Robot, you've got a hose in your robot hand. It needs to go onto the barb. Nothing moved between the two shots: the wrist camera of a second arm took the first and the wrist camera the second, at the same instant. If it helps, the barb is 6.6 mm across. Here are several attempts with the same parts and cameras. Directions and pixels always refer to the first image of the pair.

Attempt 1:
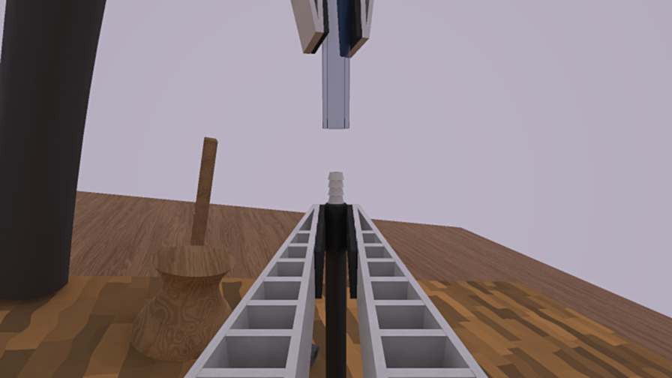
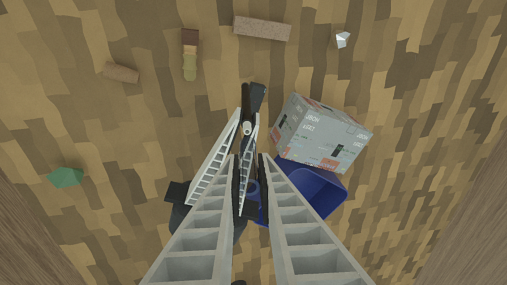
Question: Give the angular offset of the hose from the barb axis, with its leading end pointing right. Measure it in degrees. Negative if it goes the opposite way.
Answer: 0
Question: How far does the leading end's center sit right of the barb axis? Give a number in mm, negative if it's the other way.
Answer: 0.0
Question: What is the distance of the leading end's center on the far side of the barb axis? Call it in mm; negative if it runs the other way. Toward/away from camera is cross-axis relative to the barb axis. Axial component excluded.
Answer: 0.0
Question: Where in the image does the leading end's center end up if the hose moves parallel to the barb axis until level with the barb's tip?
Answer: [336, 172]

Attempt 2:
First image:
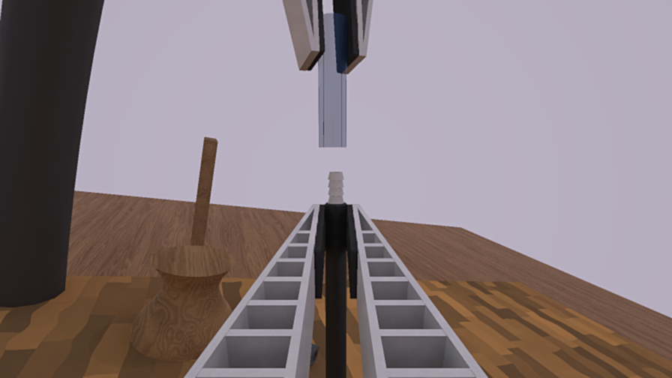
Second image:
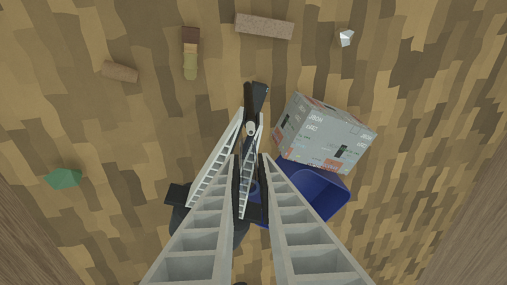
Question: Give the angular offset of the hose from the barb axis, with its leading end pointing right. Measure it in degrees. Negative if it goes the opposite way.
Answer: 0
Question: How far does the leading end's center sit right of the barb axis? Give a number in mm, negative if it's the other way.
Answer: -1.3
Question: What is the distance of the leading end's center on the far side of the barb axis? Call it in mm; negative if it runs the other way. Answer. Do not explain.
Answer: -3.7
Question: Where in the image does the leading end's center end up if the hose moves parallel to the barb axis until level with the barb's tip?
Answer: [332, 172]

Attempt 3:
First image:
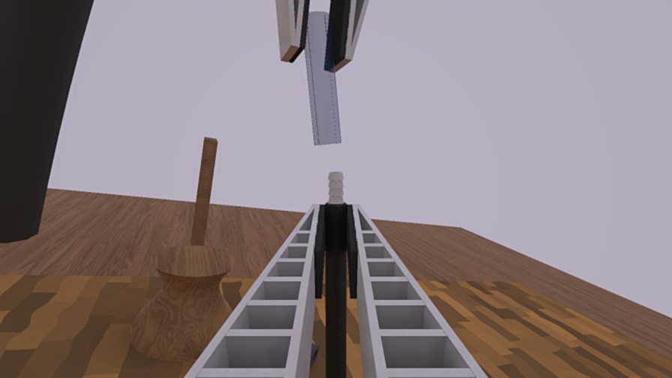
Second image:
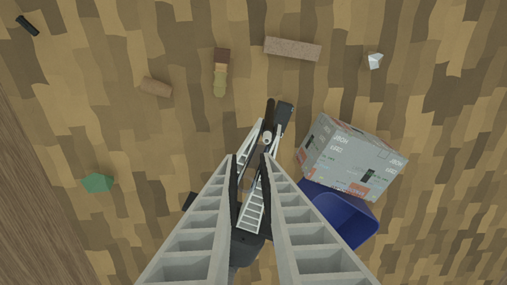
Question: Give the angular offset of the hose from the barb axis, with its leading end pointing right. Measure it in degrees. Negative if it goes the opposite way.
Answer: 5
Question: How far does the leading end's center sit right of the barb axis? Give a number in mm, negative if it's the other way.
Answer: -3.2
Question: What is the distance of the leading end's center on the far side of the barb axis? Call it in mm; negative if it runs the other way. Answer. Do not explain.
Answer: -2.0
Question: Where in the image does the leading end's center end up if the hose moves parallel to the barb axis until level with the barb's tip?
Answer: [327, 172]

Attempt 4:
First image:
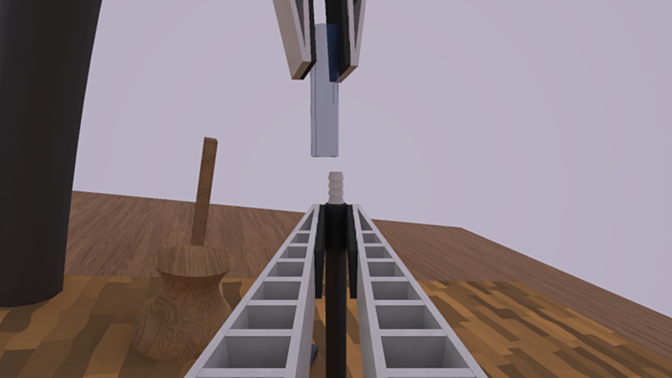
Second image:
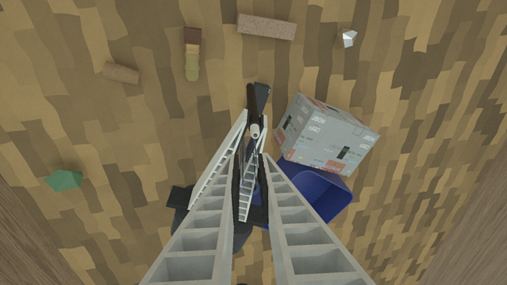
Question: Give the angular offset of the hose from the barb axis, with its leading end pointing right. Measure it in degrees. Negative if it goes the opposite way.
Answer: 0
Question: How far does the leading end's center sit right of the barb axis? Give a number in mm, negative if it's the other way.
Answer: -4.4
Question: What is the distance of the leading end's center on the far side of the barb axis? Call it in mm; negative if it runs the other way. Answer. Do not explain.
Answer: -4.0
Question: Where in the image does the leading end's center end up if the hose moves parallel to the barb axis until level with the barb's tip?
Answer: [324, 172]
